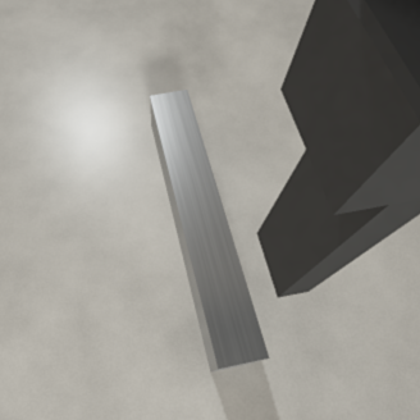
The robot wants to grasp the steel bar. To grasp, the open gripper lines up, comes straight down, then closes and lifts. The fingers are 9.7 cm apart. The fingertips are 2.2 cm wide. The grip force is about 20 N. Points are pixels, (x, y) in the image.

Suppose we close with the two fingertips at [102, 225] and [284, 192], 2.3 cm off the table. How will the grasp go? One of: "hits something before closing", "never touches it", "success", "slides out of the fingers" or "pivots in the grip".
success
